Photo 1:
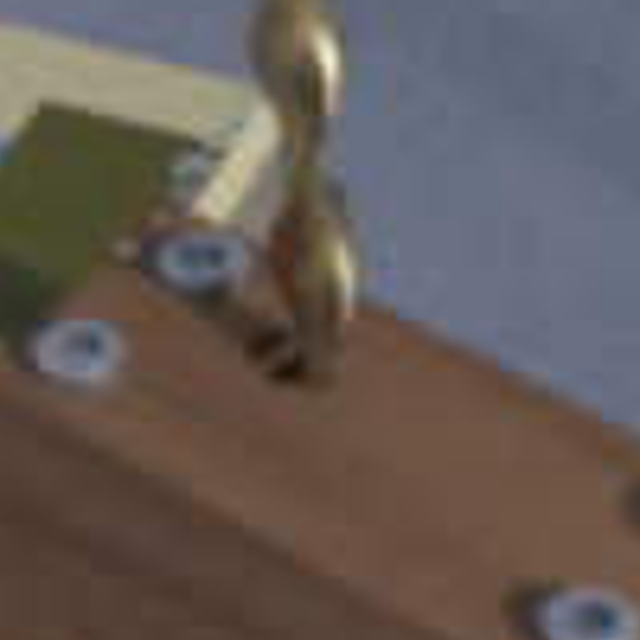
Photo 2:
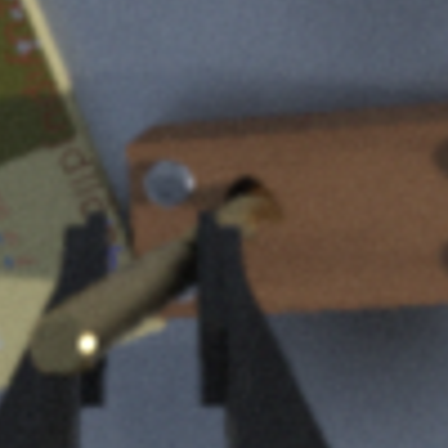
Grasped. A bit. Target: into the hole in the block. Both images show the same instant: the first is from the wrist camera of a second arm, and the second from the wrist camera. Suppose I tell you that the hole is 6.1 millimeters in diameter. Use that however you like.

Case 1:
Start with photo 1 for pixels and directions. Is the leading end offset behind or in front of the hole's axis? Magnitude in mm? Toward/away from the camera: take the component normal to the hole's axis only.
2 mm in front

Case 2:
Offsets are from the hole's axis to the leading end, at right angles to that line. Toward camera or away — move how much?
2 mm away from the camera.

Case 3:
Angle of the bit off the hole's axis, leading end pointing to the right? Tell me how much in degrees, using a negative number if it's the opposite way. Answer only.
+7

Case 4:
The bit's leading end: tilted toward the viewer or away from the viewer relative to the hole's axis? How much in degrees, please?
6° toward
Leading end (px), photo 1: (321, 367)
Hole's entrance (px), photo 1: (293, 356)
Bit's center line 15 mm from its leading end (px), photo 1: (304, 162)
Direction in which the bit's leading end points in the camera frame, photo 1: [0.10, 0.74, 0.67]
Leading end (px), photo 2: (268, 204)
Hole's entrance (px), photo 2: (246, 198)
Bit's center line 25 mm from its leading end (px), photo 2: (219, 238)
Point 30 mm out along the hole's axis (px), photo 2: (224, 239)
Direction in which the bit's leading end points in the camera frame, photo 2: [0.30, -0.19, 0.94]
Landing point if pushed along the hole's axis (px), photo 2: (269, 203)
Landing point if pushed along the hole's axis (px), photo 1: (320, 381)

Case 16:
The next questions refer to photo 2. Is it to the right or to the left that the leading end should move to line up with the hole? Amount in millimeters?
3 mm left
